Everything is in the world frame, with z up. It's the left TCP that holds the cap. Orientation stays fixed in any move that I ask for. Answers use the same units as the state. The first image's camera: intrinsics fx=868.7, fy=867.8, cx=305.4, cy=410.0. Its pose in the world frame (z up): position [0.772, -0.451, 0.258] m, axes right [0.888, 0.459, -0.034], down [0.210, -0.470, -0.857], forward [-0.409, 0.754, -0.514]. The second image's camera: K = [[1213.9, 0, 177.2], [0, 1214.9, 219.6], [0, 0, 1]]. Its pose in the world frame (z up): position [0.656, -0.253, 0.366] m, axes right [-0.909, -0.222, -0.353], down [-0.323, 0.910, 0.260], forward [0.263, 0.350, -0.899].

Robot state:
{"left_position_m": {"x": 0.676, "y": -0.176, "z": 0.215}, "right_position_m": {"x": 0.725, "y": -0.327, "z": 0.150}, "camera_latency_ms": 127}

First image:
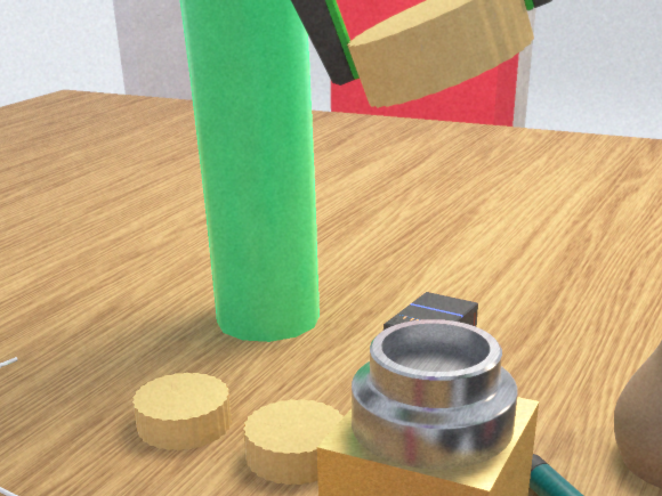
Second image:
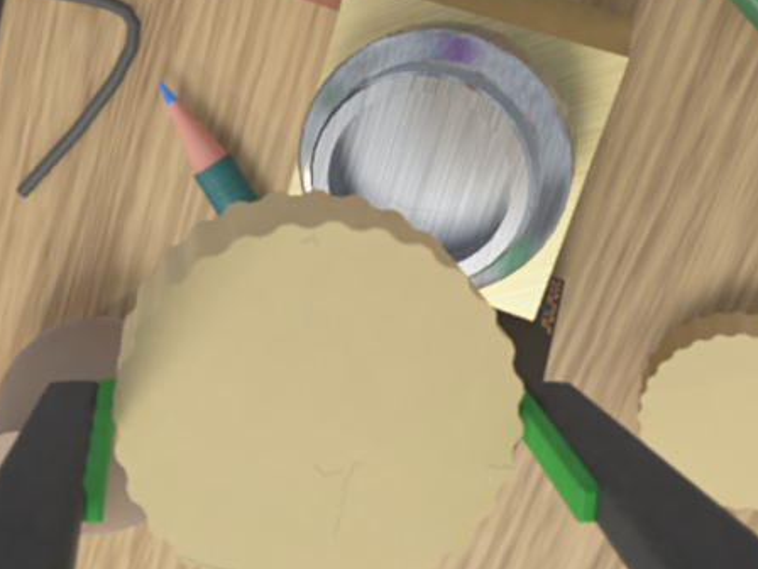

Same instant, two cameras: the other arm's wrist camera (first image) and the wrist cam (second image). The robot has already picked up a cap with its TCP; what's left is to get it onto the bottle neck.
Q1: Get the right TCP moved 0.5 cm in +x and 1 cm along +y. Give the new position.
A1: {"x": 0.730, "y": -0.317, "z": 0.150}
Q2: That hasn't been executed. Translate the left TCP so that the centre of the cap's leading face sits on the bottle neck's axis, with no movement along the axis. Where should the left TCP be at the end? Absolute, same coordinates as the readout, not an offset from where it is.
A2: {"x": 0.677, "y": -0.181, "z": 0.215}
